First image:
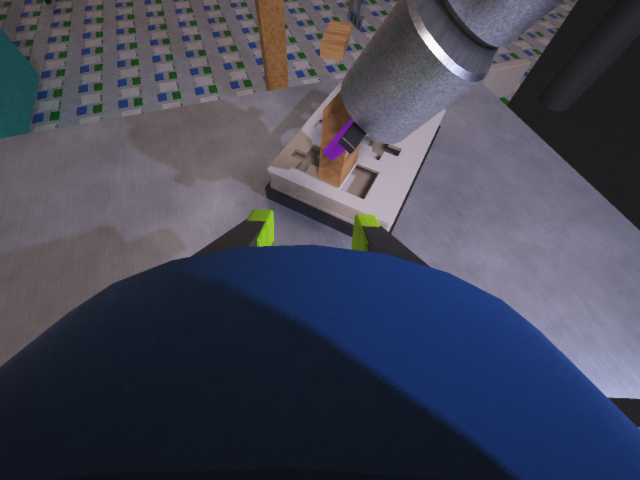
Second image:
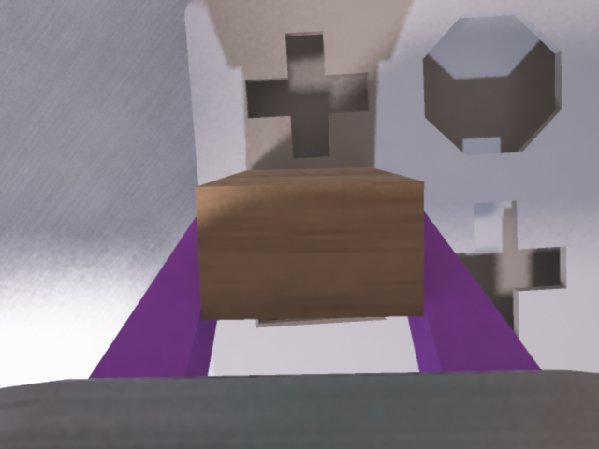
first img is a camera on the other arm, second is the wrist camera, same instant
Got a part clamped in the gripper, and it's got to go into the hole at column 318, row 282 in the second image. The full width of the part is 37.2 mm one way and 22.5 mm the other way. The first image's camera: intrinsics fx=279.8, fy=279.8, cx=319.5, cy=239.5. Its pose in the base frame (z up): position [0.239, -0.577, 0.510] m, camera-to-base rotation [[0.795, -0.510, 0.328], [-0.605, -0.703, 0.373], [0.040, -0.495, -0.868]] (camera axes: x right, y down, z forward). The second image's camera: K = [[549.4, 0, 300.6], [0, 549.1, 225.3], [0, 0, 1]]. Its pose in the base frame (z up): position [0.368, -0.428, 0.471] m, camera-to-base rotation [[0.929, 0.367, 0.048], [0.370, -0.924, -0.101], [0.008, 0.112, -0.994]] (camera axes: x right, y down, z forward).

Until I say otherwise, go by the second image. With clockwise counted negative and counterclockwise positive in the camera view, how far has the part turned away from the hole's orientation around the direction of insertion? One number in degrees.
-2°
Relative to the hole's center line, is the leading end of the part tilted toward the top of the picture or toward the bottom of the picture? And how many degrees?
up, 1 deg
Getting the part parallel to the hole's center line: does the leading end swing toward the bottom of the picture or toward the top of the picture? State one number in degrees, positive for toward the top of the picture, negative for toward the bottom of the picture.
-1
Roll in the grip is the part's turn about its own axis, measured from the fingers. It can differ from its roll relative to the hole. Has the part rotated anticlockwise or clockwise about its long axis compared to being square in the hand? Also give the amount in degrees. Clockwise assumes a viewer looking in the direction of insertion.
0 deg
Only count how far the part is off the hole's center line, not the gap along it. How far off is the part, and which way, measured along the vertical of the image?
23.4 mm toward the top
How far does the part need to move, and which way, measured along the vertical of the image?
23.4 mm toward the bottom
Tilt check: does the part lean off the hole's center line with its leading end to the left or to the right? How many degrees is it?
right, 1 deg
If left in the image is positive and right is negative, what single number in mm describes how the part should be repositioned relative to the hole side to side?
-2.9 mm
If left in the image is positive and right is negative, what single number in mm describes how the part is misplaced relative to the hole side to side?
+2.9 mm
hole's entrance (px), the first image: [360, 179]
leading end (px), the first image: [337, 169]
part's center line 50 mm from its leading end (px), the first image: [344, 127]
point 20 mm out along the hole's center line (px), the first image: [363, 164]
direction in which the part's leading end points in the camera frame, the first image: [-0.05, 0.47, 0.88]
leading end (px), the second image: [309, 207]
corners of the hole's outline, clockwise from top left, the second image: [252, 247], [380, 240], [383, 316], [258, 324]
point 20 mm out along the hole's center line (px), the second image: [321, 298]
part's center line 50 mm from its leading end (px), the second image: [310, 232]
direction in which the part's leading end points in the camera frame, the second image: [0.01, -0.14, 0.99]
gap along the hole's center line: 2.7 mm
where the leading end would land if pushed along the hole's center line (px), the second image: [309, 206]
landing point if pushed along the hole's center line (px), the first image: [337, 171]
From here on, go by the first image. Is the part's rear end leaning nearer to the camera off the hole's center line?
yes
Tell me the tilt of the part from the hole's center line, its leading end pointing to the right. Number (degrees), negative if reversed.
-1
